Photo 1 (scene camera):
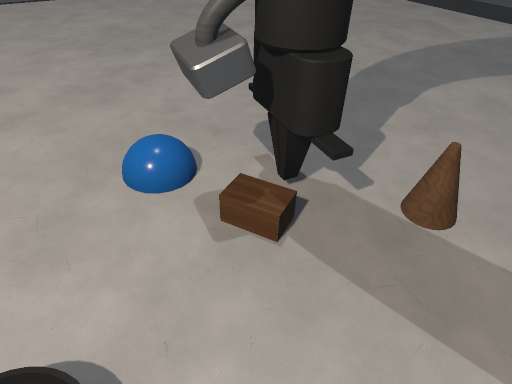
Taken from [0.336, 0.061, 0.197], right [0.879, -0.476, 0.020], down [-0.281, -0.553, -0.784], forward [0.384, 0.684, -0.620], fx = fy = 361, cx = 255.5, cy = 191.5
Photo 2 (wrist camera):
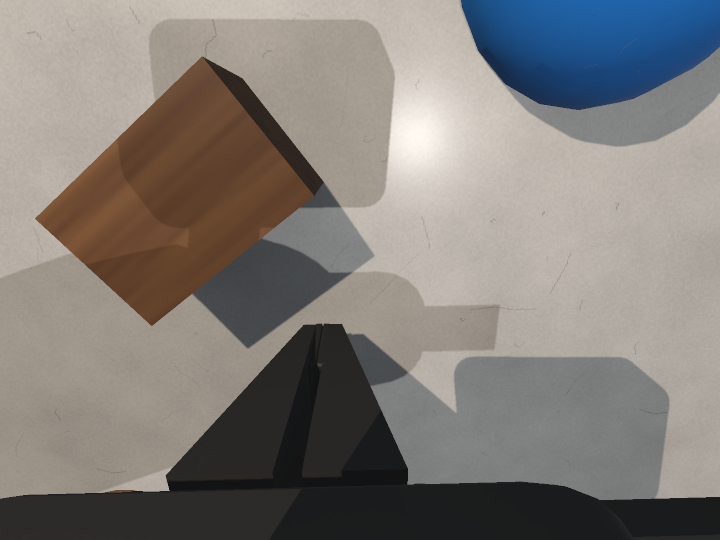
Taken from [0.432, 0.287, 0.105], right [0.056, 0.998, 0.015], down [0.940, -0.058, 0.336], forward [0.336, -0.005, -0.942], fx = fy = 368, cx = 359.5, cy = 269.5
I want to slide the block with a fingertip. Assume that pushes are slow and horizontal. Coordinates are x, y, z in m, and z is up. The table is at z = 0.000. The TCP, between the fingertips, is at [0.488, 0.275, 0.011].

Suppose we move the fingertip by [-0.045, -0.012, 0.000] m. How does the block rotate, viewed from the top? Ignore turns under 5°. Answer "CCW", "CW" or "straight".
CCW

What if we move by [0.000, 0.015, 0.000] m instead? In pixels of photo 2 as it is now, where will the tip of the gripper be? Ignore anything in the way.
[375, 341]

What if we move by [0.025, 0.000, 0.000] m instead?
[331, 413]

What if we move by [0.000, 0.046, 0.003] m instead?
[485, 339]

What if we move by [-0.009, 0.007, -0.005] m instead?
[347, 306]
